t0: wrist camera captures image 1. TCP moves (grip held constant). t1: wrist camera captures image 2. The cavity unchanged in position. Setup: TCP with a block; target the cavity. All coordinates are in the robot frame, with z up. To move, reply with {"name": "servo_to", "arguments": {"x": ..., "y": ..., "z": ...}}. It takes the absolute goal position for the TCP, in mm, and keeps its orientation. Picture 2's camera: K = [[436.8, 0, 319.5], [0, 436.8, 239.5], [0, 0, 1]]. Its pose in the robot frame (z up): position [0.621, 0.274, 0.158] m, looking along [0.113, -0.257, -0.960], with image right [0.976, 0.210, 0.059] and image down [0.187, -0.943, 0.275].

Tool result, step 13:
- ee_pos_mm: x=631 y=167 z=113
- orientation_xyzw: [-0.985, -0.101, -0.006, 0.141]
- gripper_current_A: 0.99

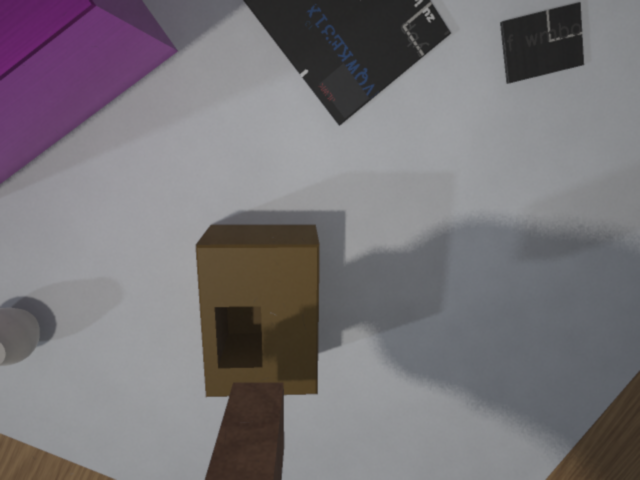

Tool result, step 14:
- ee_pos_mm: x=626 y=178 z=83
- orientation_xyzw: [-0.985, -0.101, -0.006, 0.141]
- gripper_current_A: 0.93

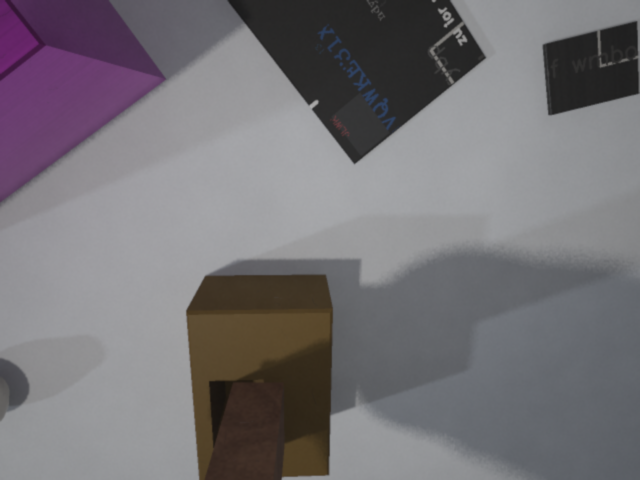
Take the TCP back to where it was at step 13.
{"name": "servo_to", "arguments": {"x": 631, "y": 167, "z": 113}}
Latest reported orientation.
[-0.985, -0.101, -0.006, 0.141]
